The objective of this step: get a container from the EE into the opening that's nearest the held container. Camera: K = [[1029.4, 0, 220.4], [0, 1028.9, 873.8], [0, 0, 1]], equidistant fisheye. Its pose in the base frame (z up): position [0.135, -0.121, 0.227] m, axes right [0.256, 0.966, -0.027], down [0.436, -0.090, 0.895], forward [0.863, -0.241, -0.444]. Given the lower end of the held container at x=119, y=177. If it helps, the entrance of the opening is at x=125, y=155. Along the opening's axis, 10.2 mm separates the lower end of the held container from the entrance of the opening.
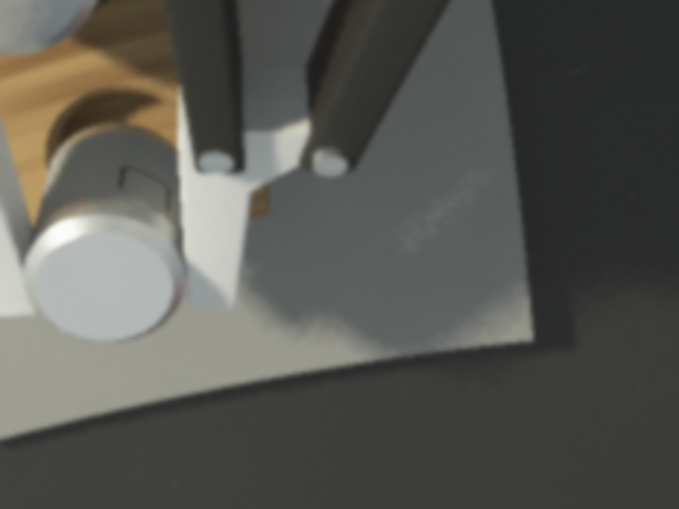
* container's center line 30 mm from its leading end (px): x=107, y=259
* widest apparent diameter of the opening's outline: 141 px
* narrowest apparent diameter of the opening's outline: 119 px
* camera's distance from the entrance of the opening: 21.4 cm
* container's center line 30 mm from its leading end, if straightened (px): x=101, y=251
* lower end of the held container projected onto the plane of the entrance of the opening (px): x=125, y=157
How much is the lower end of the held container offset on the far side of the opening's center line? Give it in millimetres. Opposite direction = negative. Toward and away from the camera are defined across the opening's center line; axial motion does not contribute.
+0.2
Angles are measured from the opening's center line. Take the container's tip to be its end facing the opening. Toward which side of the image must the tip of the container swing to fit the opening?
Right
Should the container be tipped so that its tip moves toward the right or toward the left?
Its tip should move toward the right.
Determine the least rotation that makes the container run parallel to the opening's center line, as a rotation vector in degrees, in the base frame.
[1, -4, 0]
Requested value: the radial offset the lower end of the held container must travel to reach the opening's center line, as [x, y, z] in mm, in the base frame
[-0.2, 0.1, 0.0]
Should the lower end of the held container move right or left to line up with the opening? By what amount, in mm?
left, 0.1 mm
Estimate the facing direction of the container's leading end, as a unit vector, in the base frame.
[-0.06, -0.01, -1.00]
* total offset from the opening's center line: 0.2 mm
